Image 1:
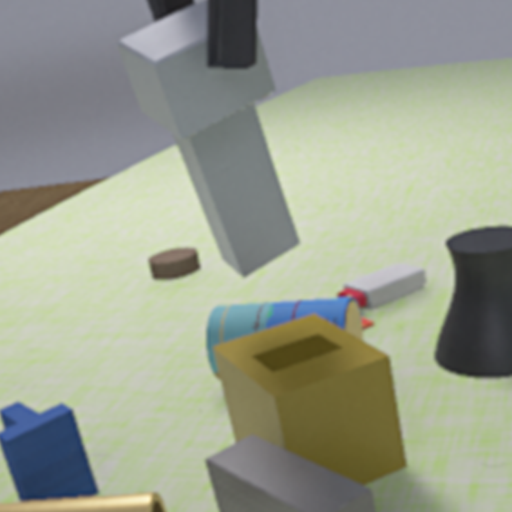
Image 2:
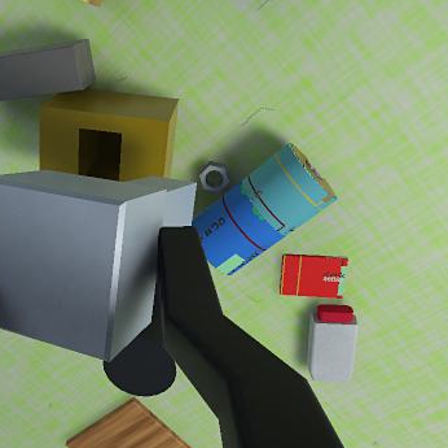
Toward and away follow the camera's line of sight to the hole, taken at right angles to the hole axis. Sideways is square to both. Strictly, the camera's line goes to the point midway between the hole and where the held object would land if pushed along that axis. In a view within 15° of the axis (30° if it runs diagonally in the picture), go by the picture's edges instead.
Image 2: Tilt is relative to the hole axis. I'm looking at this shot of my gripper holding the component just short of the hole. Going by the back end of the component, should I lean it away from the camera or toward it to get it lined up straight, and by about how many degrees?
Away from the camera, 9°
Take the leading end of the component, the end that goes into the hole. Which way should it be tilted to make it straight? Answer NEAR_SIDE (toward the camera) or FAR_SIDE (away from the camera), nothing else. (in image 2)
NEAR_SIDE
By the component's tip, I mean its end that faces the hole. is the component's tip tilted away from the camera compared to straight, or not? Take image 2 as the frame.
yes
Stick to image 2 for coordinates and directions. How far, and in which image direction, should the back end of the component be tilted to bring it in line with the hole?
18° to the right
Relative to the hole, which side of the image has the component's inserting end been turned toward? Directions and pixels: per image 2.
Right
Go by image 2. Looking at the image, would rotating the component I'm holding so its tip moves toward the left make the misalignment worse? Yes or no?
No
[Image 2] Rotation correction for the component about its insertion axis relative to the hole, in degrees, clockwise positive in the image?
+2
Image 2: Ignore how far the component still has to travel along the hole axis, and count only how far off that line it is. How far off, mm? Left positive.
-35 mm
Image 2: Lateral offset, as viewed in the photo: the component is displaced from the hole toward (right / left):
Right
